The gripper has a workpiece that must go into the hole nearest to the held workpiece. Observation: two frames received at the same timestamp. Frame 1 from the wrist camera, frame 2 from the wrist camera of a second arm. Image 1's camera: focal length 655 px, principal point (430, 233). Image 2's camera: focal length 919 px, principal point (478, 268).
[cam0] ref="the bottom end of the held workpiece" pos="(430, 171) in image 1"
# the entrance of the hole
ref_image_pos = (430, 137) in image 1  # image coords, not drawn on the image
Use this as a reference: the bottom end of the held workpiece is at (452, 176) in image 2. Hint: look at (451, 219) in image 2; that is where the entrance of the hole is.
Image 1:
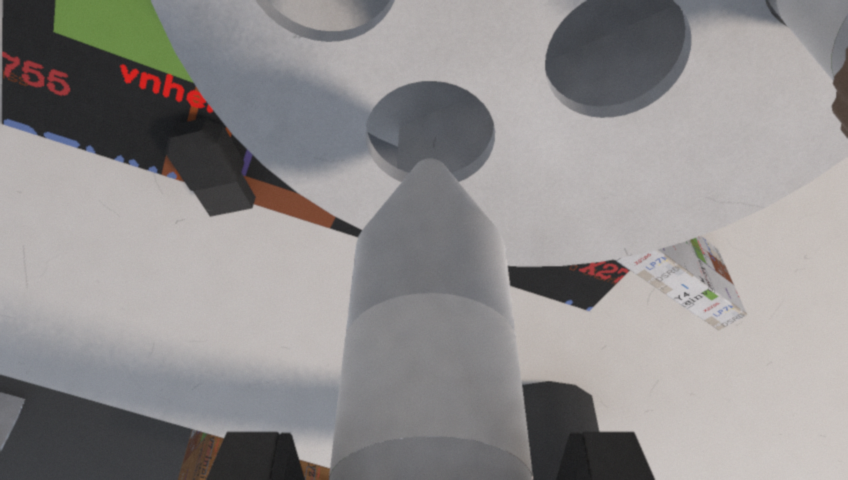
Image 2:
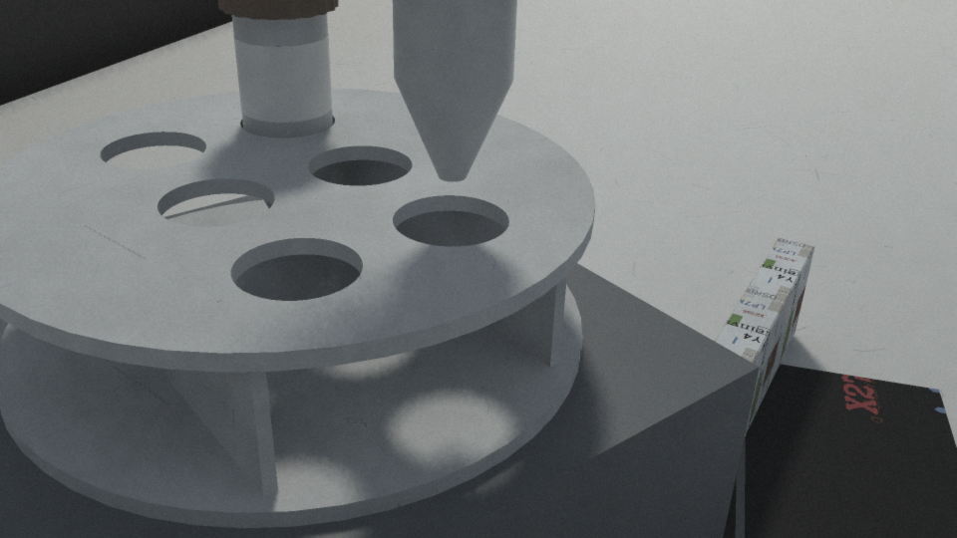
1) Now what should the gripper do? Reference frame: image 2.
It's lined up and straight, so push it straight in.
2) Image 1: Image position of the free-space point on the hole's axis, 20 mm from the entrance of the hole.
(430, 207)
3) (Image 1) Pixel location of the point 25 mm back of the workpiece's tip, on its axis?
(430, 272)
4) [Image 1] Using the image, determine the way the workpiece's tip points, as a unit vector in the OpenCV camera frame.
[0.00, -0.70, 0.72]
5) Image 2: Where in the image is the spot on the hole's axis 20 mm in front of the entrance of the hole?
(452, 131)
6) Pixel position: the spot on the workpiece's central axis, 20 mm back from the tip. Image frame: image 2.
(453, 83)
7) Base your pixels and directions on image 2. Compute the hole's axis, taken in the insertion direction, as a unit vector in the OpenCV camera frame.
[-0.03, 0.87, 0.48]
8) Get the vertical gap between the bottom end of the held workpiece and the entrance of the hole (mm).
10.1
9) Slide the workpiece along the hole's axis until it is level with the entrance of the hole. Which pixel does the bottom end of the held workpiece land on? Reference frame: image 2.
(451, 219)
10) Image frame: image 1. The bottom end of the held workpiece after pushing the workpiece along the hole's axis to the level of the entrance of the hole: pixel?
(430, 138)
